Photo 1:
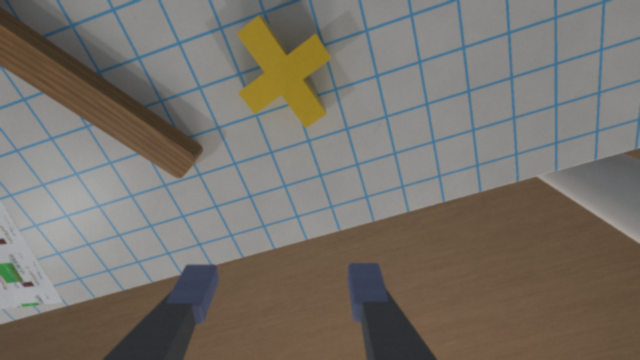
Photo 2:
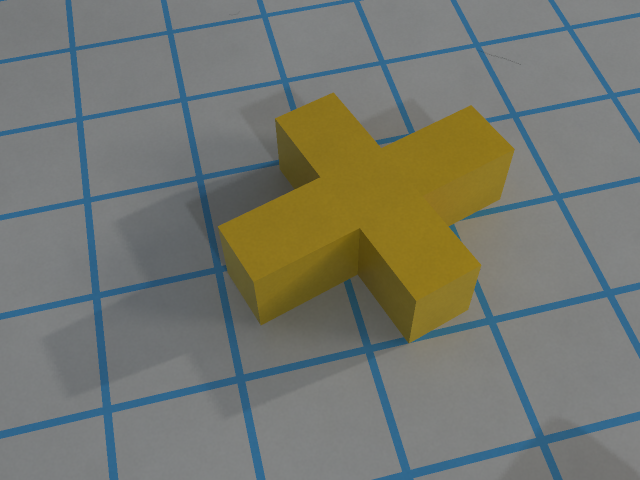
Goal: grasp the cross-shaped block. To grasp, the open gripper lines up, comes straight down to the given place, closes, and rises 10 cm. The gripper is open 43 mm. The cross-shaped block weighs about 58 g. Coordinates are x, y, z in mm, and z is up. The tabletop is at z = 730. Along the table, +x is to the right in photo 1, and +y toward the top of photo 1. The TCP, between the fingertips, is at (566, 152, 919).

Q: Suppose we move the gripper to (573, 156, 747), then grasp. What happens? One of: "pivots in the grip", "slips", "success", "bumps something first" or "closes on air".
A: slips

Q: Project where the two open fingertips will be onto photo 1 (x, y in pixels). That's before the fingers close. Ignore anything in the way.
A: (282, 125) and (335, 125)

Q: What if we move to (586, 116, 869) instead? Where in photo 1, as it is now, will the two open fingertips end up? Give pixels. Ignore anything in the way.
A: (291, 262) and (373, 261)

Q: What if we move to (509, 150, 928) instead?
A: (25, 301) and (166, 299)
